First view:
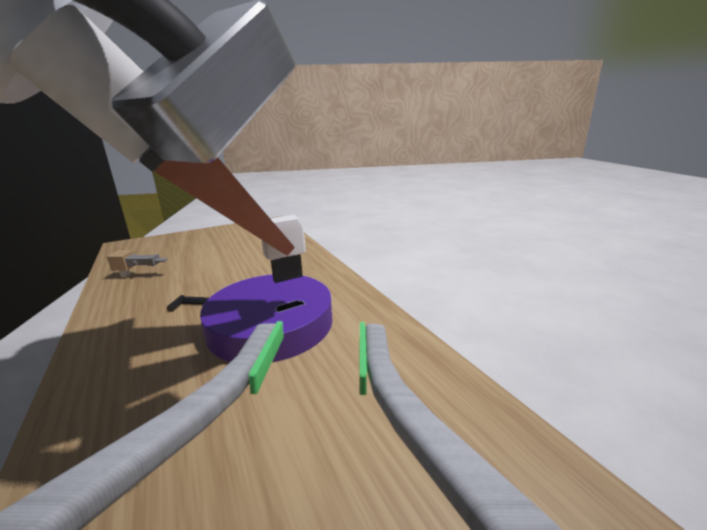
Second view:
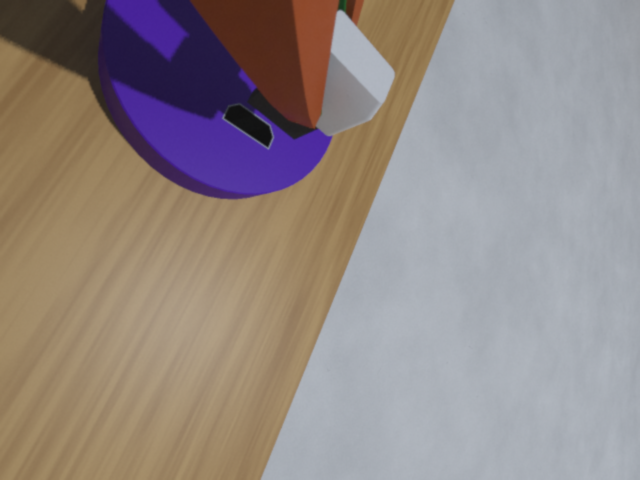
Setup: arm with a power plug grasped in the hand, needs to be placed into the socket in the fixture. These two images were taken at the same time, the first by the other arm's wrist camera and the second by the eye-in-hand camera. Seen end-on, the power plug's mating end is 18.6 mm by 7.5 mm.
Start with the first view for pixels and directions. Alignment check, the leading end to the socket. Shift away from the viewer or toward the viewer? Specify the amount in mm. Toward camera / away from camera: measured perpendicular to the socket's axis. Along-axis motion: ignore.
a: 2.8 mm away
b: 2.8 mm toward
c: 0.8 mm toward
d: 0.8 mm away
a
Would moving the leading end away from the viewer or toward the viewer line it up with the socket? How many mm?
Away, 2.8 mm
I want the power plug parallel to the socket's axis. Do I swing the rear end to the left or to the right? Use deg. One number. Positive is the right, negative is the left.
0
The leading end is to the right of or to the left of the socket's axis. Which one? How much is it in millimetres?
Right, 0.6 mm
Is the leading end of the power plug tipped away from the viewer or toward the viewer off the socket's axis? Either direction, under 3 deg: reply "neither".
neither
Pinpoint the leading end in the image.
(287,278)
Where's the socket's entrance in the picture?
(289,305)
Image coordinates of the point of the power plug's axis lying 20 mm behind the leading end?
(284,249)
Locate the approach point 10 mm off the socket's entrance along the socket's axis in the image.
(288,292)
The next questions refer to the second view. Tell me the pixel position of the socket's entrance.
(250,124)
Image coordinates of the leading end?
(275,112)
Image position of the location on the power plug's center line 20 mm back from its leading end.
(312,90)
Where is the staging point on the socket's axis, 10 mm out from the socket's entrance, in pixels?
(263,116)
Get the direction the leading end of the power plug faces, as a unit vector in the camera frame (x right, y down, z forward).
[-0.57, 0.00, 0.82]
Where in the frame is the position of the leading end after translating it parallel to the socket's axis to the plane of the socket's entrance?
(247,130)
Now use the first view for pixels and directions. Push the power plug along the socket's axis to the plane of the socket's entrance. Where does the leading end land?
(290,307)
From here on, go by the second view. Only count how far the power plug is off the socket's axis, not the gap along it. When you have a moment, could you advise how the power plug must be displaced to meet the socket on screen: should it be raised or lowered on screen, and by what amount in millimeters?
Raised, 2.4 mm
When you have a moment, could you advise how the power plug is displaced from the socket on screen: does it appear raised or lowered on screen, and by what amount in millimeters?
Lowered, 2.4 mm
